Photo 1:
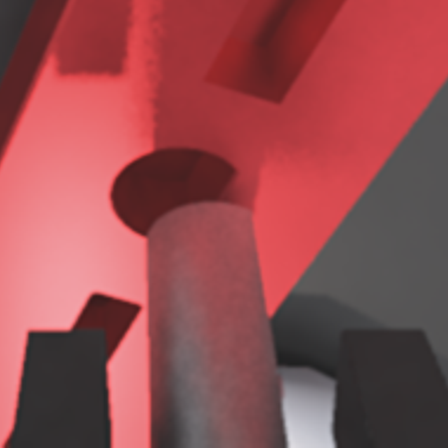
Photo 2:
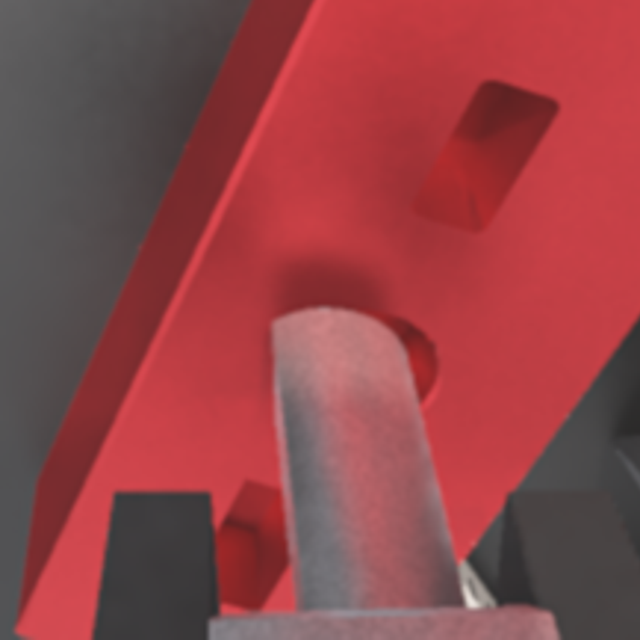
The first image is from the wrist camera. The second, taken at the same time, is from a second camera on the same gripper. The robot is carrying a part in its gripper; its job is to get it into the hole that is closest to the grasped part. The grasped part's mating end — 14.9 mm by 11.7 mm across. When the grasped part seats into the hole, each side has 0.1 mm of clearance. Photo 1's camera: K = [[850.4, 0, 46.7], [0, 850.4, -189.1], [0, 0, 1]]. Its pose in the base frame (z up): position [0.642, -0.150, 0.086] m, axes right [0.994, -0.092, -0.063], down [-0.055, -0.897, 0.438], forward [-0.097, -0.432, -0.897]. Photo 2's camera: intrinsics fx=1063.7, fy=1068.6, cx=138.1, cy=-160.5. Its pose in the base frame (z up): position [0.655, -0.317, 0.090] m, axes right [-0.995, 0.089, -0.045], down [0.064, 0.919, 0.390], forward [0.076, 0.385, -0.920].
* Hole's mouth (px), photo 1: x=178, y=197
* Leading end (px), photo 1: x=211, y=245
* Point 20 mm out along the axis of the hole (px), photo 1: x=194, y=381
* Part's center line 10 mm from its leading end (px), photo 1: x=220, y=333
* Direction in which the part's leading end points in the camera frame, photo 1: [0.08, -0.43, 0.90]
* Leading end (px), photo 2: x=321, y=367
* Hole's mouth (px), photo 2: x=356, y=373
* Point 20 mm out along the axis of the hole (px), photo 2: x=394, y=600
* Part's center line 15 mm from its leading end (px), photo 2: x=348, y=536
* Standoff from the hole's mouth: 3 mm
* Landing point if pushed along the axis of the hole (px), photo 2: x=318, y=340
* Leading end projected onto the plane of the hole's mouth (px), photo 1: x=209, y=223

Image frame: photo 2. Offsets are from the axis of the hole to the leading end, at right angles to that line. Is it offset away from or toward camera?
Toward

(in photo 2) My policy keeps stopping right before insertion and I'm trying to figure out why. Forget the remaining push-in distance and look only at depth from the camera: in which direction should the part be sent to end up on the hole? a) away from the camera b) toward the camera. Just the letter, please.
a

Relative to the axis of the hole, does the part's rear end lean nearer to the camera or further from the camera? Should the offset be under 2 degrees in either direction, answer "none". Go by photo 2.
none

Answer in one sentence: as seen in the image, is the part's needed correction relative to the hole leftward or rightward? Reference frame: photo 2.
Its needed correction is rightward.

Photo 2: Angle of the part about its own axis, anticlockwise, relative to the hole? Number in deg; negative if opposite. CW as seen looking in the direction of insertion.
23

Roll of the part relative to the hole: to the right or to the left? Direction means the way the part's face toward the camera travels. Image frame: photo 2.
Left
